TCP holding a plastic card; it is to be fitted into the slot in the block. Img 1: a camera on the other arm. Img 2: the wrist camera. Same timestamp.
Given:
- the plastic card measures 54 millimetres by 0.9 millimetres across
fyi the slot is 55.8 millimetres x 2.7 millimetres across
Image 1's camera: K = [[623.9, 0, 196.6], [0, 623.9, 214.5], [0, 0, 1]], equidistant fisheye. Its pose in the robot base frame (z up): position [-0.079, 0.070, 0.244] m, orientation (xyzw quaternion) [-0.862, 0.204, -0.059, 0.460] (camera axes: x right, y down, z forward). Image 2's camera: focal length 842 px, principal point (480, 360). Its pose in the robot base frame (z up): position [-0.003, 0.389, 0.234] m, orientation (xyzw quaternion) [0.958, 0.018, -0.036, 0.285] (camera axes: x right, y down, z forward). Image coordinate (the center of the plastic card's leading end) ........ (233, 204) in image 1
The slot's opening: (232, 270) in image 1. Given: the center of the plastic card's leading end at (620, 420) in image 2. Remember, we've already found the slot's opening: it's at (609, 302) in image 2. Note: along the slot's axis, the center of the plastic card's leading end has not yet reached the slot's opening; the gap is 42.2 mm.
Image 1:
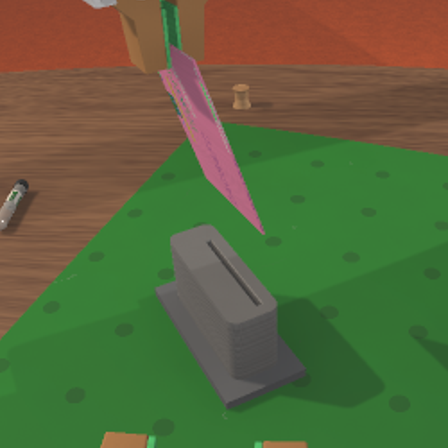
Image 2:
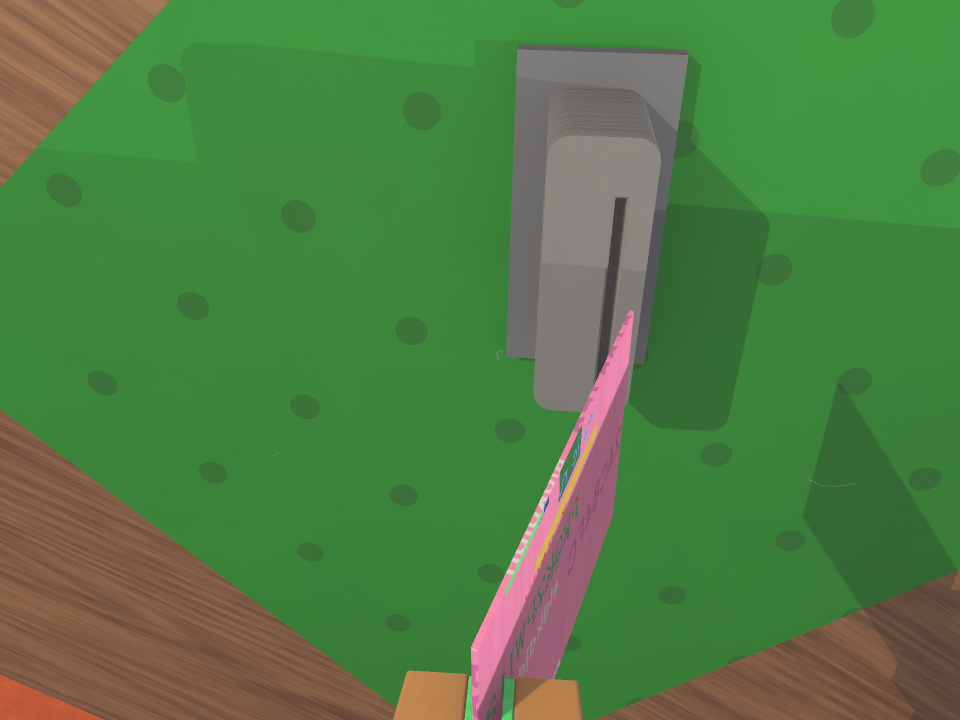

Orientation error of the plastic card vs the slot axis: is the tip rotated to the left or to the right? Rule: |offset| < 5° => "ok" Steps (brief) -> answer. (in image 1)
Tip at (233, 204)
50 mm back along its center line: (195, 115)
If it were straight, that would be at (226, 102)
The difference has a component of 31.8 px to the left
At about 2.48 px/mm, that's 31.8 / 2.48 = 12.8 mm
Its tail end leans asin(12.8 / 50) = 15° that way, so its tip points to the right
Answer: Right

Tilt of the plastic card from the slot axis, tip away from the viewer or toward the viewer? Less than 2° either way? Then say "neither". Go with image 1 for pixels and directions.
Away

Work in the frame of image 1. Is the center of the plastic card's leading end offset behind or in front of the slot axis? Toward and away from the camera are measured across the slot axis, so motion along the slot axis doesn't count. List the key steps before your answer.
Image 1: tip at (233, 204), slot at (232, 270)
Image 2: tip at (620, 420), slot at (609, 302)
Let g be the gap along the axis, d the offset away from image 1's camera, and s the offset to the right in image 1
s ≈ 2.8 mm
In image 1 it looks 29.5 mm out along the axis: 0.76 g + 0.64 d = 29.5
In image 2 it looks 25.2 mm out along the axis: 0.49 g - 0.71 d + 0.5 s = 25.2
Solving: g = 42.4 mm, d = -4.3 mm
Answer: In front

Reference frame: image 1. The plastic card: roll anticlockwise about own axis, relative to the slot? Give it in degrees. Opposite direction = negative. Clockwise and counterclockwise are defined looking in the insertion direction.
1

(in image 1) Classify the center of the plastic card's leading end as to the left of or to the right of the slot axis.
Right
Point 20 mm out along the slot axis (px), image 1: (230, 238)
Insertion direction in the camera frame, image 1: [0.09, 0.82, 0.57]
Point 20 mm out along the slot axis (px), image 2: (614, 344)
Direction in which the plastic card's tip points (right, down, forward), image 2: [0.36, -0.51, 0.78]
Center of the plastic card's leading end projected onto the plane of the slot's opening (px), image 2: (610, 320)
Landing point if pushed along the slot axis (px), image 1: (238, 275)
